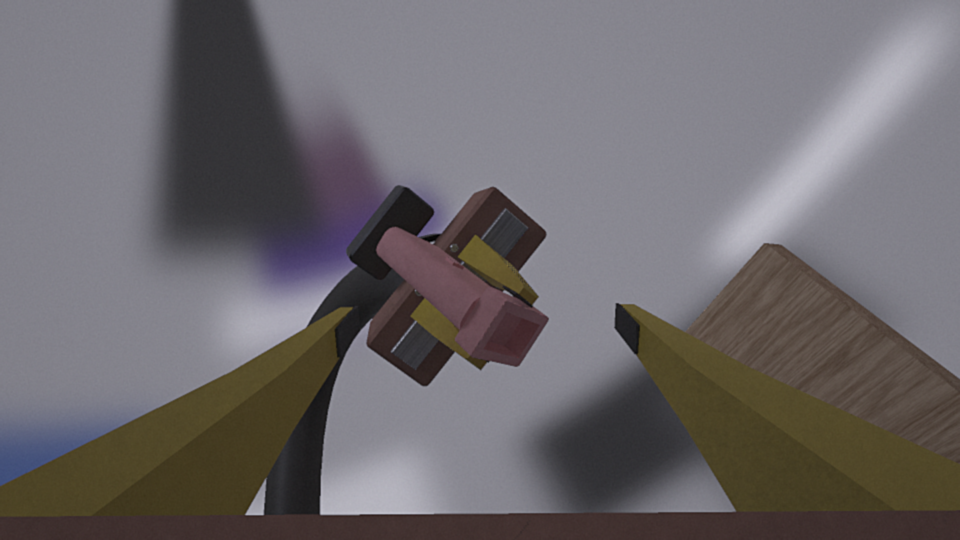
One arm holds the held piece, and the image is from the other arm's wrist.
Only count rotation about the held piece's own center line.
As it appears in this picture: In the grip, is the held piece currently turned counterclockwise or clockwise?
counterclockwise
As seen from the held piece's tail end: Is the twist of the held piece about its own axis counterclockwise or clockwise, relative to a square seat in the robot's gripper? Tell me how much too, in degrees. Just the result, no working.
clockwise, 10°
